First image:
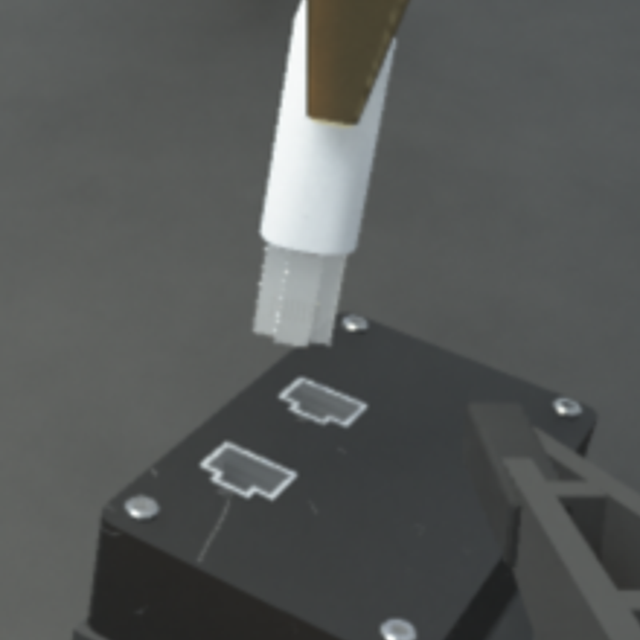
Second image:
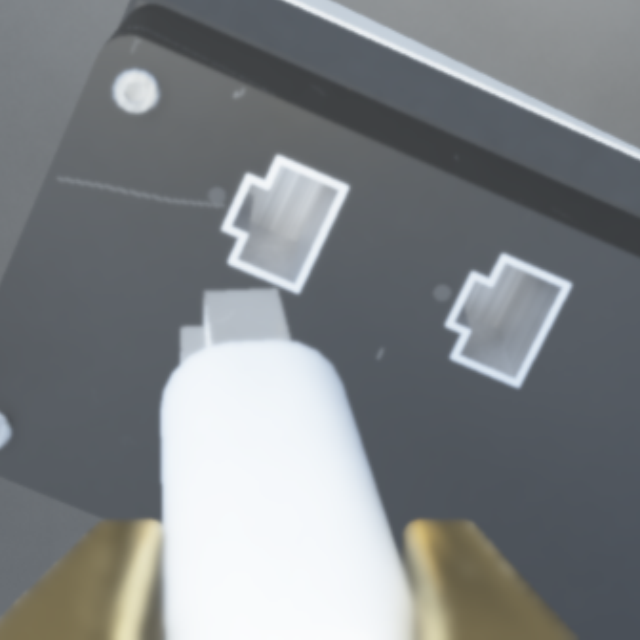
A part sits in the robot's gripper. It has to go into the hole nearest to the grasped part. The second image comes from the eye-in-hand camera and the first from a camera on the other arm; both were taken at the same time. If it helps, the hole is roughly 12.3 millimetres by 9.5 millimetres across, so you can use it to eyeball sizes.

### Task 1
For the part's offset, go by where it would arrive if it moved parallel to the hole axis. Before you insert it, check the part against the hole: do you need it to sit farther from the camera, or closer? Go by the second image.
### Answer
Closer
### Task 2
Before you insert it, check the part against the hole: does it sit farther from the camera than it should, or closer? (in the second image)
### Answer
Farther
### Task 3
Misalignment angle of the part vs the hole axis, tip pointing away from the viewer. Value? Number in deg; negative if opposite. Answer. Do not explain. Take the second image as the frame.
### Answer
+1
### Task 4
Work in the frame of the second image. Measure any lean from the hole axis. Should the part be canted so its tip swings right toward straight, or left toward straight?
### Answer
Right
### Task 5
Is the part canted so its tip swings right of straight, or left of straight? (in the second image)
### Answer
Left
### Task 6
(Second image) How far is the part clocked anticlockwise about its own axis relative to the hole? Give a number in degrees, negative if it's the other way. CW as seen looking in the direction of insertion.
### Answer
+24
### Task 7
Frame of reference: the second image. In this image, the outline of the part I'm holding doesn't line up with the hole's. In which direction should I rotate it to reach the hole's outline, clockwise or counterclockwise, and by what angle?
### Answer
Clockwise, 24°.
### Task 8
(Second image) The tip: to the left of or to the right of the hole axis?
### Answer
Left
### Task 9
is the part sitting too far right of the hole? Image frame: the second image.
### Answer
no
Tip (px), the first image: (291, 331)
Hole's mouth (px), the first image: (248, 470)
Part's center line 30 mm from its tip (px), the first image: (325, 142)
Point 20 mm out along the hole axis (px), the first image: (268, 367)
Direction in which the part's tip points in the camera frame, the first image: [-0.13, 0.92, 0.36]
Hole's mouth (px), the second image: (288, 224)
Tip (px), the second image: (241, 349)
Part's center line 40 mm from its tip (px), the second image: (281, 592)
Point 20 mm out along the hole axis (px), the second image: (283, 288)
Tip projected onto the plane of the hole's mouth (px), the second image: (255, 245)
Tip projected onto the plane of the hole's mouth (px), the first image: (261, 485)
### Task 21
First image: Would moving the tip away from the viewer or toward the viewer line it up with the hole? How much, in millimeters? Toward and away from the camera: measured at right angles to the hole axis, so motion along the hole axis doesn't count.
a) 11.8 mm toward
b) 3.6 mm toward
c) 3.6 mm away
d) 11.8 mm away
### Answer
c
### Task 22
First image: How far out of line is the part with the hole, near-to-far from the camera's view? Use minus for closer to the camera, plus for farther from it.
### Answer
-3.6 mm
